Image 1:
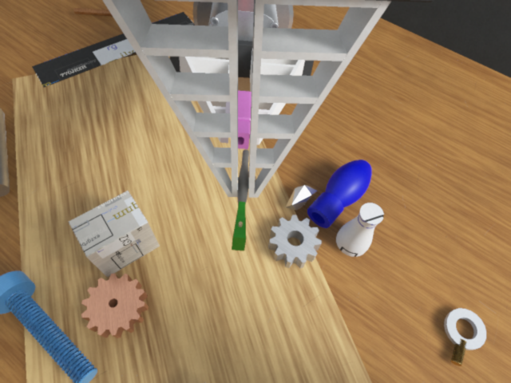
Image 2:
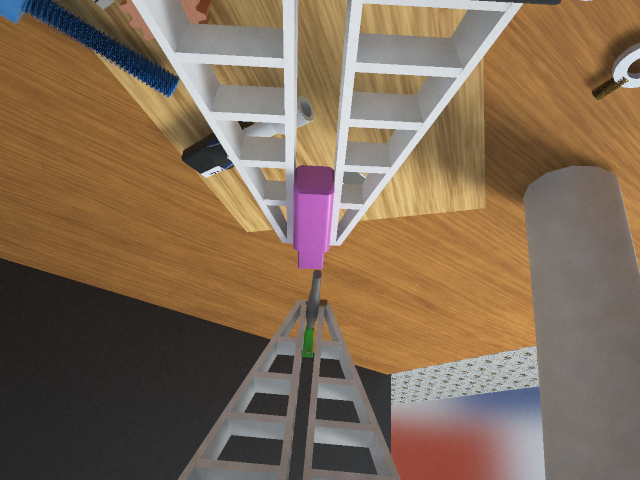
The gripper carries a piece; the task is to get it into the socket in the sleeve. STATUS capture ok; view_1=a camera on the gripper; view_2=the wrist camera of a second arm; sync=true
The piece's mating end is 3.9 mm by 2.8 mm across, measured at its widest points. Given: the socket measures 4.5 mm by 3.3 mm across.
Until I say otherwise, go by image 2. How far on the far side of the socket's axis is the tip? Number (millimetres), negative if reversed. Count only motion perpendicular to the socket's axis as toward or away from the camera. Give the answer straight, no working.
0

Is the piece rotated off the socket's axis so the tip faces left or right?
Right

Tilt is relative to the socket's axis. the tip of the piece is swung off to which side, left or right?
right

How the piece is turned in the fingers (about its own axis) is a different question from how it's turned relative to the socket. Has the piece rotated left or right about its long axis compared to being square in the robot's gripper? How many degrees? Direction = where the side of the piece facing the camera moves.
Right, 4 degrees

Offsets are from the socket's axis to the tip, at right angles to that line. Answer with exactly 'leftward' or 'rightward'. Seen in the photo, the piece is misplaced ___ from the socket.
rightward
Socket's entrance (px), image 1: (240,140)
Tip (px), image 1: (245,152)
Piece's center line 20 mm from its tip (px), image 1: (243,185)
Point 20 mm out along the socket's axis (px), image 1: (239,171)
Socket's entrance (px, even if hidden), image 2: (310,258)
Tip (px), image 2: (317,274)
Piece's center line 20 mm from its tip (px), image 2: (312,309)
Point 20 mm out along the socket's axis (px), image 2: (309,296)
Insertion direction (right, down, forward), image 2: [0.05, -0.68, -0.73]
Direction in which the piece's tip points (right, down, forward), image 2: [0.09, -0.68, -0.73]
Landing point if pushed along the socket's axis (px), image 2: (318,258)
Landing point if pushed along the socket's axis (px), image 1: (245,141)
